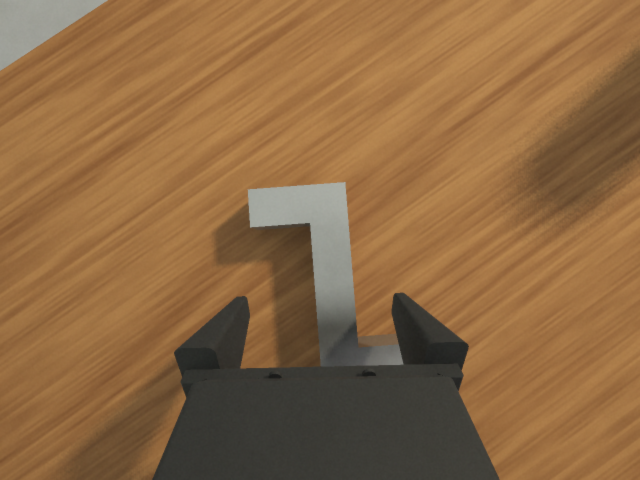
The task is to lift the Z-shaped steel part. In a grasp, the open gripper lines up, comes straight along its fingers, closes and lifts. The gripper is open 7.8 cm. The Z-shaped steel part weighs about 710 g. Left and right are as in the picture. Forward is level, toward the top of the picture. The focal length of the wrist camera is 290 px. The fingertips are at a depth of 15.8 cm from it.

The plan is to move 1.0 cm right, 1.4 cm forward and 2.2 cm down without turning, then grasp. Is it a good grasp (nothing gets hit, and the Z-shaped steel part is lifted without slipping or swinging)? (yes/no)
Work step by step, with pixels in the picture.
Open fingertips: (273, 277) and (398, 274)
Their height above the table: 1.0 cm
Way in: clear.
The fingers overlap it by 1.7 cm from their tips.
Width at the pads: 2.3 cm
Once gripped, the pads press on it head-on.
Weight: about 710 g
Center of mass: (333, 282)
The pads can hold that.
Answer: yes
